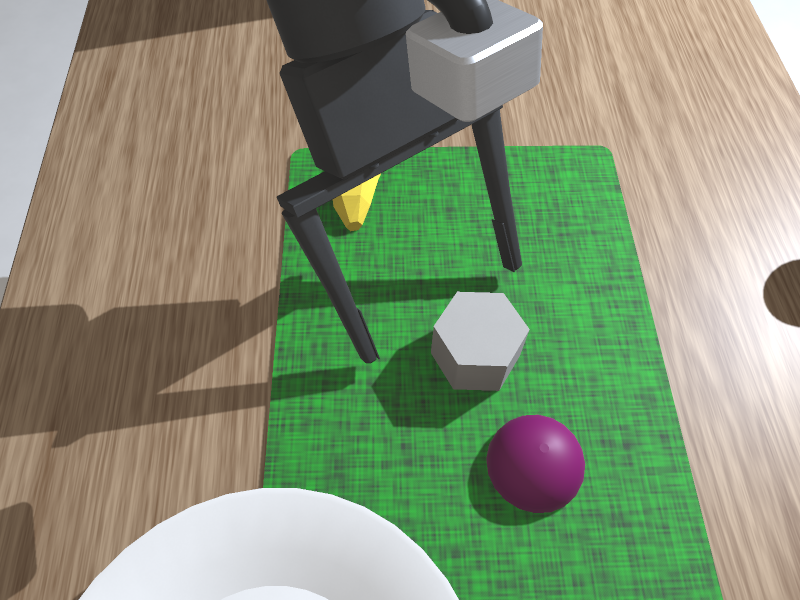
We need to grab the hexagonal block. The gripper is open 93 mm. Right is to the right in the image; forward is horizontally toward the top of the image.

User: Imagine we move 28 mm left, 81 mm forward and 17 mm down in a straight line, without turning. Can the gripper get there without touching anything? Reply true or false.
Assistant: false
